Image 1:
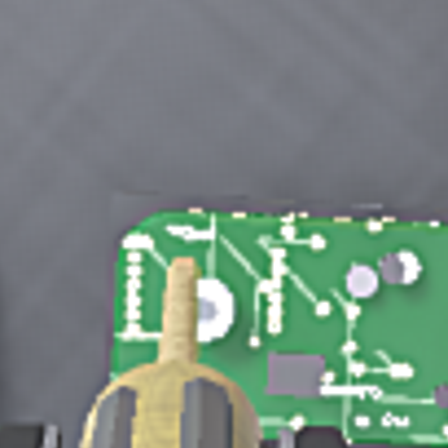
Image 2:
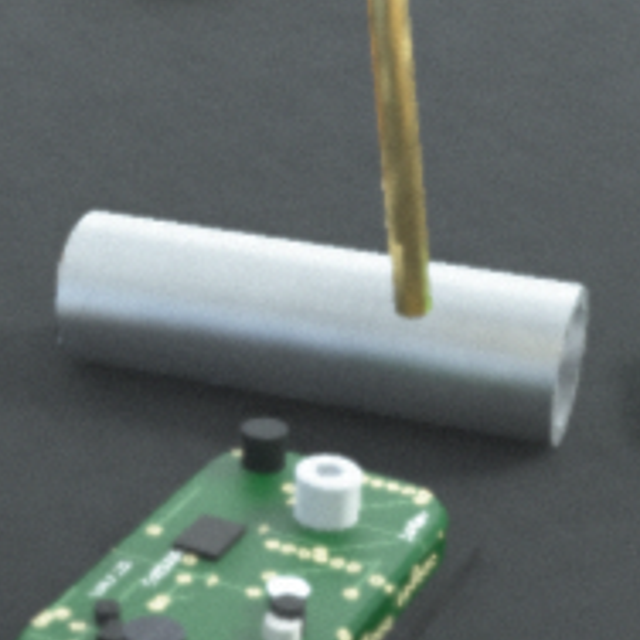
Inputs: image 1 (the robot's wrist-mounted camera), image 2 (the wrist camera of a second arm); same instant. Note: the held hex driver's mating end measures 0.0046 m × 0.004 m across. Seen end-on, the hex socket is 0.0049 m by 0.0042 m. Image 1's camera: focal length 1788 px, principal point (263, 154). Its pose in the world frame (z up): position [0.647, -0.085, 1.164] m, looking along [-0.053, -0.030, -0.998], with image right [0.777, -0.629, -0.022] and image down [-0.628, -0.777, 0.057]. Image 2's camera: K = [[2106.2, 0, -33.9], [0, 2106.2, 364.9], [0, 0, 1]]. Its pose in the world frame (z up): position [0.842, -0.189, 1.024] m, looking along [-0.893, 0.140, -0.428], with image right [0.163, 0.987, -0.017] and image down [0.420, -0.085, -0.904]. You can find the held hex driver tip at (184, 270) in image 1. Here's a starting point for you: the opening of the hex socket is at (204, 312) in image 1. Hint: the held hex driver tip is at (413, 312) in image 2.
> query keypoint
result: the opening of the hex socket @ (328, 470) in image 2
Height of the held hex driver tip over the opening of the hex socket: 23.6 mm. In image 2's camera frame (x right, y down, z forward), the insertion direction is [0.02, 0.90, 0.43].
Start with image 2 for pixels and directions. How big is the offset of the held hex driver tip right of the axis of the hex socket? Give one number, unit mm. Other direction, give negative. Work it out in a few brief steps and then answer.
Tip at (413, 312), hex socket at (328, 470)
Gap along the axis ≈ 23.6 mm
Pushed straight in, it lands at (400, 481)
Its miss has a component of 72.4 px right
Scale that way ≈ 7.89 px/mm
Offset = 72.4 / 7.89 = 9.2 mm
=> 9.2

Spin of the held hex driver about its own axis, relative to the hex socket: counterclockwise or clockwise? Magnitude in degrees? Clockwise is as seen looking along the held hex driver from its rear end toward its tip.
Unclear from this view: somewhere between 8 degrees clockwise and 26 degrees counterclockwise. A closer look or another angle would help.

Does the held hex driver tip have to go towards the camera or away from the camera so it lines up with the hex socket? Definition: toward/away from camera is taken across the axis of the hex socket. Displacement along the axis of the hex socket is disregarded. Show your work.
Tip at (413, 312), hex socket at (328, 470)
Gap along the axis ≈ 23.6 mm
Pushed straight in, it lands at (400, 481)
Its miss has a component of 5.2 px towards the camera
Scale that way ≈ 3.64 px/mm
Offset = 5.2 / 3.64 = 1.4 mm
=> Away

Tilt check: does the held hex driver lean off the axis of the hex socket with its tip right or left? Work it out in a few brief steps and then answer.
Tip at (413, 312)
30 mm back along its center line: (394, 80)
If it were straight, that would be at (432, 79)
The difference has a component of 38.4 px left
At about 8.68 px/mm, that's 38.4 / 8.68 = 4.4 mm
Its rear end leans asin(4.4 / 30) = 8° that way, so its tip points right
=> Right
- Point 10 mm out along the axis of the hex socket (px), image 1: (200, 322)
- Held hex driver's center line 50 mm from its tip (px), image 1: (177, 388)
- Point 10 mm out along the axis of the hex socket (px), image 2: (332, 401)
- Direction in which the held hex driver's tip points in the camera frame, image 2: [0.16, 0.90, 0.40]
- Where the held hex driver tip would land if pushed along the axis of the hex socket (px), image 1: (194, 251)
